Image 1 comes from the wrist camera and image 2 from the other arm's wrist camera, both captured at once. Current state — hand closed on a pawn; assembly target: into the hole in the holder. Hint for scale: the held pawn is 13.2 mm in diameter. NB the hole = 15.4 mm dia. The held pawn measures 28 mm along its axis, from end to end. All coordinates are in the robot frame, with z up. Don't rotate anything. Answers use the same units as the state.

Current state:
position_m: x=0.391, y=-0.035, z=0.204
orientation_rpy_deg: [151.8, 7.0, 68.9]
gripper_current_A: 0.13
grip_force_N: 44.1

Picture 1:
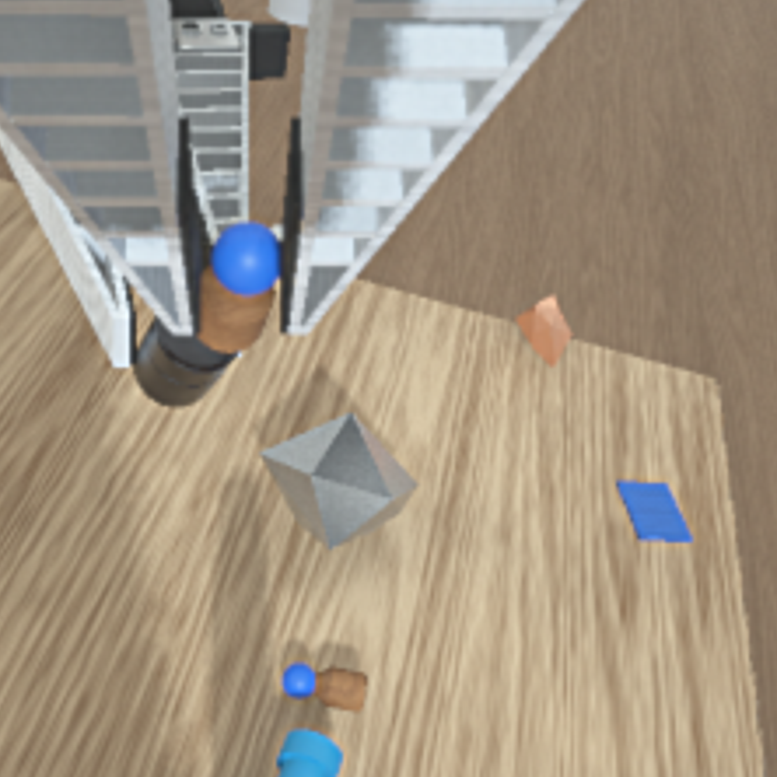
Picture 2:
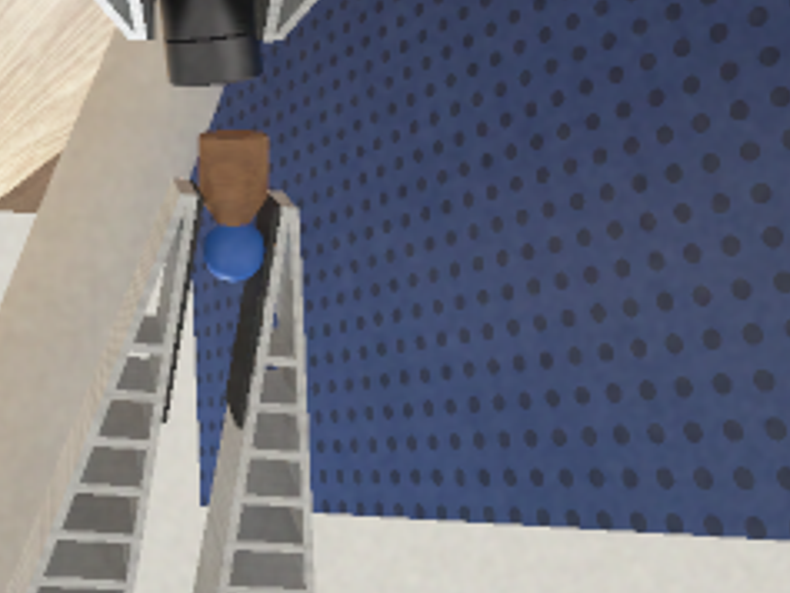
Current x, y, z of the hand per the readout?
x=0.391, y=-0.035, z=0.204
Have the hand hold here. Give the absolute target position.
x=0.391, y=-0.035, z=0.204
